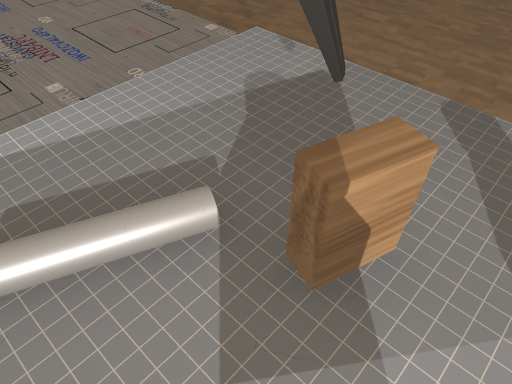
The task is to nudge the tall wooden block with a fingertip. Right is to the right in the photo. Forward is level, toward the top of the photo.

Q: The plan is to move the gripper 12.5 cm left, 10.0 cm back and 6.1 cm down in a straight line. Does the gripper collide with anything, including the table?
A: No.
